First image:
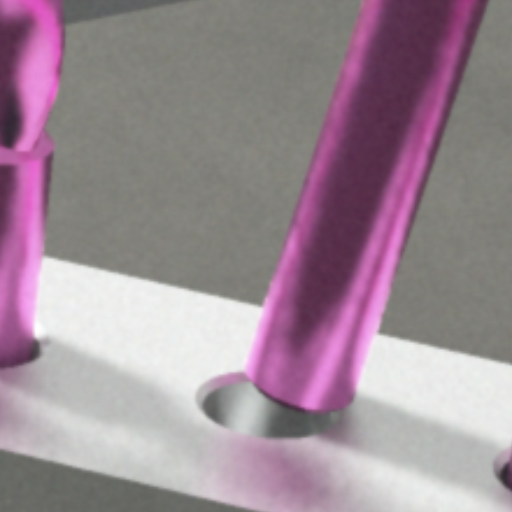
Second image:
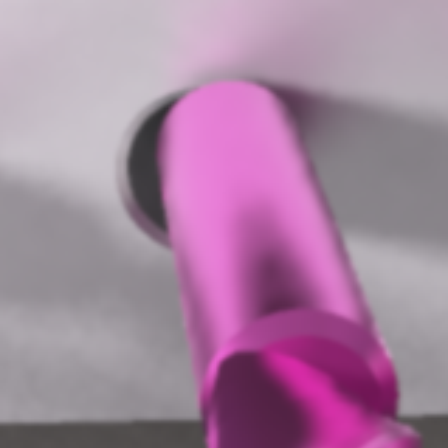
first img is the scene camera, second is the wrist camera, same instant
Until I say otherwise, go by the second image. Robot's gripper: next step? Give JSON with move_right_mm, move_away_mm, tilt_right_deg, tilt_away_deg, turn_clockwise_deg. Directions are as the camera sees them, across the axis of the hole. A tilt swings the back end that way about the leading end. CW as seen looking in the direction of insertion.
{"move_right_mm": -1.2, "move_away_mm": 2.8, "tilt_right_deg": -8, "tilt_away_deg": 5, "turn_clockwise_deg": 0}
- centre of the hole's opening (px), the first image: [268, 404]
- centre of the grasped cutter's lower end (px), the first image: [296, 390]
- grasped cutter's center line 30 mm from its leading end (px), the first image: [391, 103]
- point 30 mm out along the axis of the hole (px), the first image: [306, 107]
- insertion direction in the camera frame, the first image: [-0.09, 0.88, 0.47]
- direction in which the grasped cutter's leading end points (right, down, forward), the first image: [-0.26, 0.85, 0.46]
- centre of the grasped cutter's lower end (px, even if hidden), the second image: [228, 147]
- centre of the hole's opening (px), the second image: [205, 173]
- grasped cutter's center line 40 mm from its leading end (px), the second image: [286, 354]
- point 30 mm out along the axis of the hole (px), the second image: [161, 349]
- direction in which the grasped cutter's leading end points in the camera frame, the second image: [-0.12, -0.29, 0.95]
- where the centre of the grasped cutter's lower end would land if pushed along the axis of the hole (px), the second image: [229, 143]
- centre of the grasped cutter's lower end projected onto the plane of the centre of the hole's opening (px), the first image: [295, 398]
